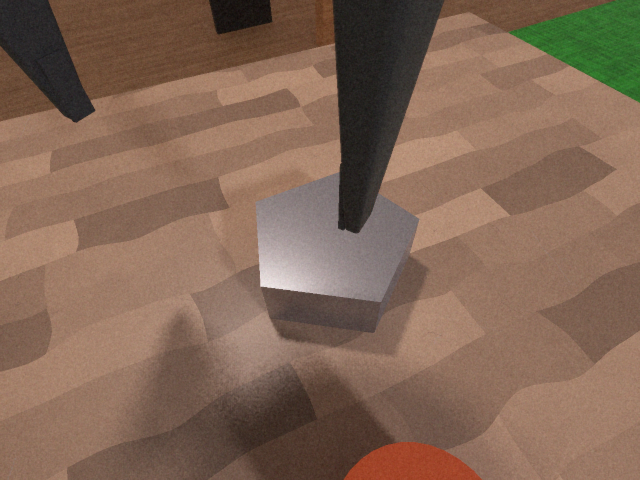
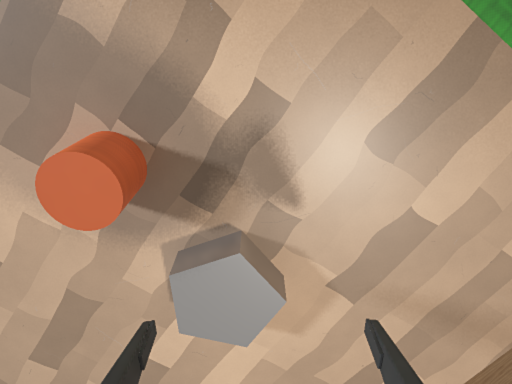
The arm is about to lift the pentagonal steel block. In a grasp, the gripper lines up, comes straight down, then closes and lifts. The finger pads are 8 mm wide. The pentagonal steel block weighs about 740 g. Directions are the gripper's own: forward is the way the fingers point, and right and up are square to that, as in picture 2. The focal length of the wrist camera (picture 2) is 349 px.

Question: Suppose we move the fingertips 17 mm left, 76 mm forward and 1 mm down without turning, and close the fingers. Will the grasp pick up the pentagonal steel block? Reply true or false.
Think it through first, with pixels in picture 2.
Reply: Open fingertips: [161, 237] and [303, 236]
Their height above the table: 7 mm
Way in: clear.
The fingers overlap it by 20 mm from their tips.
They meet a corner or a slope.
That's too steep for friction to hold.
Answer: false

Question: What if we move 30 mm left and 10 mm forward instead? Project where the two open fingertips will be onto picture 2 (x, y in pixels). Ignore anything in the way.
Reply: [97, 309] and [293, 308]

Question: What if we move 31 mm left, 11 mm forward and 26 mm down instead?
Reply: [106, 350] and [289, 349]
